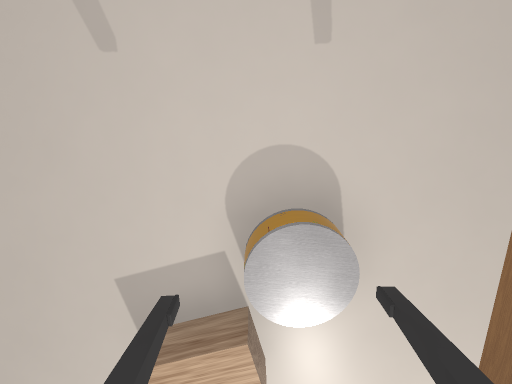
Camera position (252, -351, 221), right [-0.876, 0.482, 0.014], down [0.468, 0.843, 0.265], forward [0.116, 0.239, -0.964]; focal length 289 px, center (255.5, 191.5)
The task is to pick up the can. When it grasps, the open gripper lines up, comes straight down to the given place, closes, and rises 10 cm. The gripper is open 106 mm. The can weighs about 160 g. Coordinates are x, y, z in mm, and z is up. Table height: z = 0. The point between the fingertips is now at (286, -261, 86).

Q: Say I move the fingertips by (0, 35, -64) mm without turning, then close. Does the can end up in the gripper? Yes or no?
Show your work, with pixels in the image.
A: Open fingertips: (223, 282) and (358, 276)
Their height above the table: 22 mm
Way in: clear.
The fingers overlap it by 13 mm from their tips.
Width at the pads: 83 mm
Once gripped, the pads press on it about 5° from head-on.
Weight: about 160 g
Center of mass: (298, 266), 8 mm horizontally from the middle of where it's gripped
The pads can hold that.
Answer: Yes

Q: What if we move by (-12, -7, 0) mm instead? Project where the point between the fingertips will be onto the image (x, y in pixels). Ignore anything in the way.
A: (291, 275)

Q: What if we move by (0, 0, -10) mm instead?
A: (276, 285)

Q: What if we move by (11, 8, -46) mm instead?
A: (263, 270)
